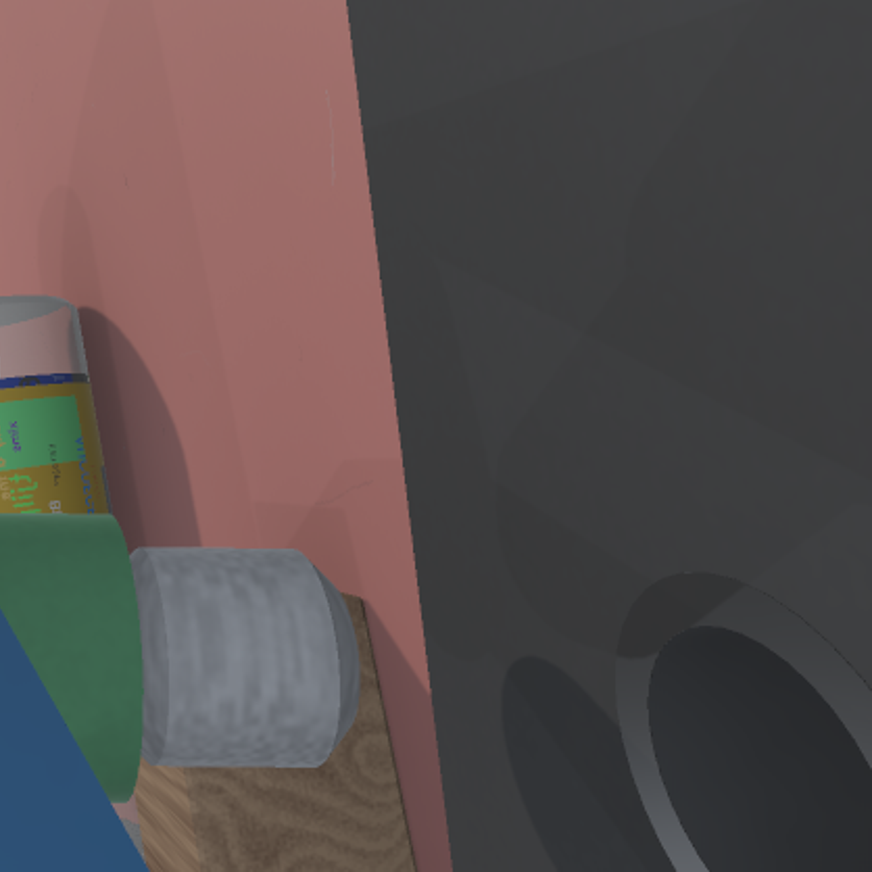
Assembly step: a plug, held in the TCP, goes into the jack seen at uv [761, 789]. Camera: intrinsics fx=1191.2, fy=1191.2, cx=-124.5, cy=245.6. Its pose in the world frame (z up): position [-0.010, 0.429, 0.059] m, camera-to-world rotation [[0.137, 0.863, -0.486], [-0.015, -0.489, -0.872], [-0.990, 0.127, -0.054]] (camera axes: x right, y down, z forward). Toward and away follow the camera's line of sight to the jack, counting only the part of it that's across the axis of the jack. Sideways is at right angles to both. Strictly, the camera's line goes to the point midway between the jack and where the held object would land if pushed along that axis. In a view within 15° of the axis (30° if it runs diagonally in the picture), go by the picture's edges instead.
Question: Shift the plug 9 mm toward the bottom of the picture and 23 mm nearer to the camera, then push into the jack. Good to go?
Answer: Not yet. Tilt the plug's rear end 8° toward the bottom of the picture, pivoting on its tip. Then make that move, and push it straight in.
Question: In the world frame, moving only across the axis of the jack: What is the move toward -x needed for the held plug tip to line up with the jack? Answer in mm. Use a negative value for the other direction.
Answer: -11
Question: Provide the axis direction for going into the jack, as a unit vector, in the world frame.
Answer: [0.00, 0.00, -1.00]
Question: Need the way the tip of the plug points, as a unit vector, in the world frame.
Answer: [0.15, -0.02, -0.99]
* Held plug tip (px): x=331, y=655
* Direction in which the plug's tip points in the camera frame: [1.00, 0.01, 0.00]
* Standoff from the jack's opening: 8 mm
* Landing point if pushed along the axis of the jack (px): x=457, y=636
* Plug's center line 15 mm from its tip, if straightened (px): x=102, y=689
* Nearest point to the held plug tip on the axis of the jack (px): x=577, y=819
